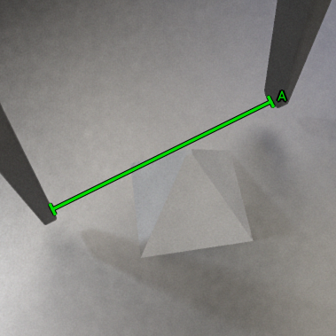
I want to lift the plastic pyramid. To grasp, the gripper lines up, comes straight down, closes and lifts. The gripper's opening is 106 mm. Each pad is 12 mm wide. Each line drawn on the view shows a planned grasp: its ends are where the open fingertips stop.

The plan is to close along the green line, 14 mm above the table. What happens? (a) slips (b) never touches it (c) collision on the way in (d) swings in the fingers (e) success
a
